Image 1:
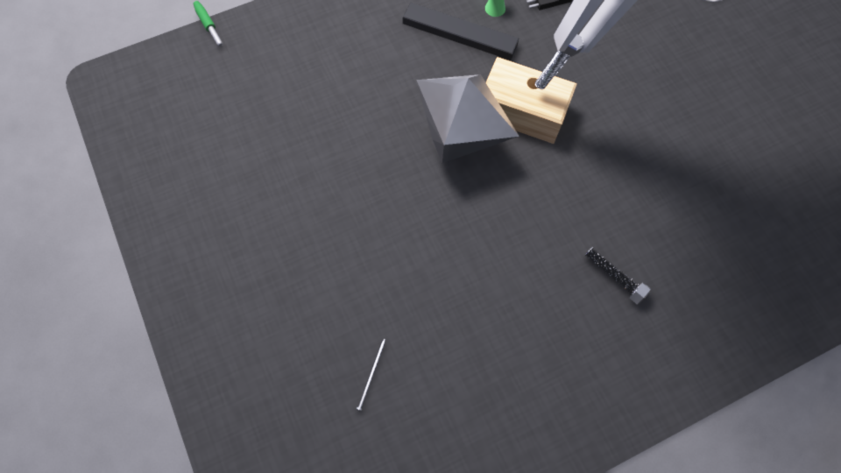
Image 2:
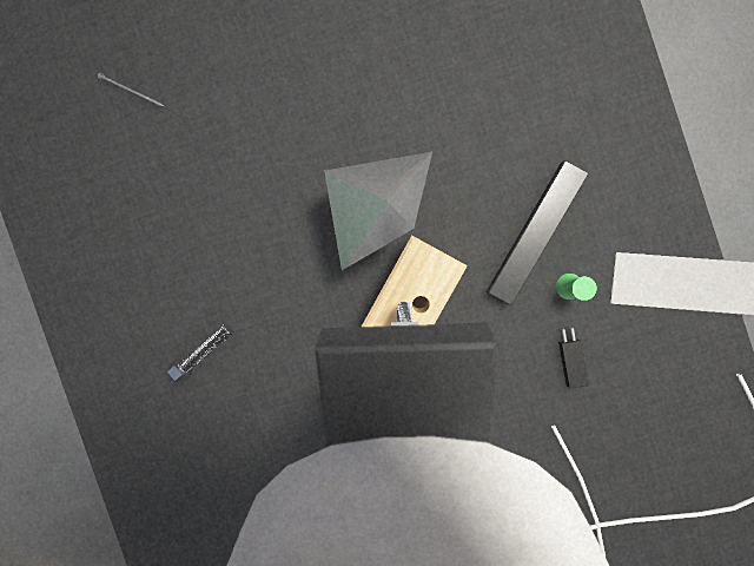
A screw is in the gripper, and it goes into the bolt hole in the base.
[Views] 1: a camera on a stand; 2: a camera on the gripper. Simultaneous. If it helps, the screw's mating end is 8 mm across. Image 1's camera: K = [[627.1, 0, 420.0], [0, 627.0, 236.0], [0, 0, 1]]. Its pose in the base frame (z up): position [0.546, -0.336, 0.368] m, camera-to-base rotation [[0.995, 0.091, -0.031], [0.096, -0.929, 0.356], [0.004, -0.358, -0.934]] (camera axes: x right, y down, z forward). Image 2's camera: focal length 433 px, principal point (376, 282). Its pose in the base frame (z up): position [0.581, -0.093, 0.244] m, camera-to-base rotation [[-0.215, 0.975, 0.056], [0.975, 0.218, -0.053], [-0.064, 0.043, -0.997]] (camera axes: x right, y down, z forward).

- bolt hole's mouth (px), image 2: (420, 304)
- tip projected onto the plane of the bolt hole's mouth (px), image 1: (537, 94)
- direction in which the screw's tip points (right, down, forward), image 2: [0.05, -0.32, 0.94]
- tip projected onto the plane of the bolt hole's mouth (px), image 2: (404, 305)
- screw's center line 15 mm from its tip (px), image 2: (404, 319)
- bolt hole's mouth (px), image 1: (534, 83)
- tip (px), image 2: (404, 307)
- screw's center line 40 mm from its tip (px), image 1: (570, 45)
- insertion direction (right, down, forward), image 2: [0.06, -0.04, 1.00]
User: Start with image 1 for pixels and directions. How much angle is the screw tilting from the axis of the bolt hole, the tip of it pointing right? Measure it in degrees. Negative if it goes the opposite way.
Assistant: -15
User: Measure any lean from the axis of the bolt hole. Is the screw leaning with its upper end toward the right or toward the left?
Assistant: Its upper end is leaning toward the right.
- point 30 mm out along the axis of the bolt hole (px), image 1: (542, 55)
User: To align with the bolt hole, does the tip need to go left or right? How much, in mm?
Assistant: left, 4 mm
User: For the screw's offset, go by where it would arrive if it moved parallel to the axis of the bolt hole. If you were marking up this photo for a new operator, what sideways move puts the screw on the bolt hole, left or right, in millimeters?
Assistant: Left, 4 mm
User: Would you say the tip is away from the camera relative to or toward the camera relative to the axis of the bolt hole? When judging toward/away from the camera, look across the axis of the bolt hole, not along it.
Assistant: toward
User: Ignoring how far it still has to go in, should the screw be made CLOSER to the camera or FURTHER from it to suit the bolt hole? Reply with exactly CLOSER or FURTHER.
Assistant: FURTHER
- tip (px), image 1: (540, 85)
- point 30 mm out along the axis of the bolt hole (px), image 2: (423, 310)
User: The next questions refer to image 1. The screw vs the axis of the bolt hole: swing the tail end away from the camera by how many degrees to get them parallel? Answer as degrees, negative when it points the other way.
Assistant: -8
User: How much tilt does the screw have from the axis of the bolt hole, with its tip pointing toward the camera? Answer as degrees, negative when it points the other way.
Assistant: 8
